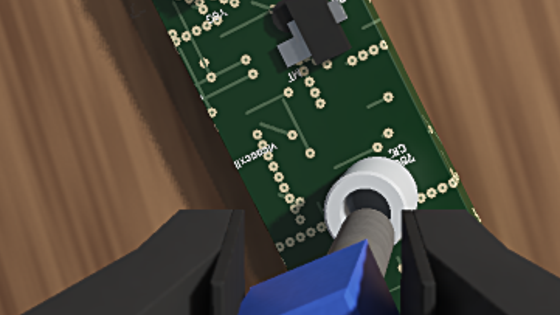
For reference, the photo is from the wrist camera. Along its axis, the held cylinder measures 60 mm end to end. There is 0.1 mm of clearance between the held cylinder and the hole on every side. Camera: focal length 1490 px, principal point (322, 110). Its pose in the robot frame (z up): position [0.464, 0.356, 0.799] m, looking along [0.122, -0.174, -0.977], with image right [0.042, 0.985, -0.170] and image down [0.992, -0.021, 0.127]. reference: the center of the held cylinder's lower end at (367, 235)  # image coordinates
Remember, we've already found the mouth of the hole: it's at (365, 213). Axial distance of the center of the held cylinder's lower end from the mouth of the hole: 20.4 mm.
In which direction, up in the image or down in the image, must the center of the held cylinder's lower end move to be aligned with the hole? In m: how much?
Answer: 0.0013 m down

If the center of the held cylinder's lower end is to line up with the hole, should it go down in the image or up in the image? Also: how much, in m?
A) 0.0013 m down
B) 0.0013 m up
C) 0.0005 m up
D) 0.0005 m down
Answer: A

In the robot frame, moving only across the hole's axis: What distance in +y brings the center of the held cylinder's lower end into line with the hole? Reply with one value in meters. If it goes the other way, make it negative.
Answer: -0.0032

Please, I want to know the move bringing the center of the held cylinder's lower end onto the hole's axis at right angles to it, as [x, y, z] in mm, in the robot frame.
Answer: [1.2, -3.2, 0.0]

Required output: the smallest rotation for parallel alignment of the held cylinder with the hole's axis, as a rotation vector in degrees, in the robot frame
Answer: [3, 0, 0]

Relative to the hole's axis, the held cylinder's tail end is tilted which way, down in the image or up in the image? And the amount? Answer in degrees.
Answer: 0 deg

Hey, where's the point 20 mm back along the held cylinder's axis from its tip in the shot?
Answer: (352, 272)

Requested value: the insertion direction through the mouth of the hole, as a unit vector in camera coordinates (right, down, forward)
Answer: [0.17, -0.13, 0.98]

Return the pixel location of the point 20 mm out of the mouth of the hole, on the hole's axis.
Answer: (342, 244)

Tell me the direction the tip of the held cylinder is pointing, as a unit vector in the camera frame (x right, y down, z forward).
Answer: [0.11, -0.12, 0.99]

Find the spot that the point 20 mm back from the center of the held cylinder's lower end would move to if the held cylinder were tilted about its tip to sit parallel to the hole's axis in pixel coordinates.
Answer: (342, 273)

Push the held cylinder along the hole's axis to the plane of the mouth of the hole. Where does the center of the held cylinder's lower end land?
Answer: (387, 205)
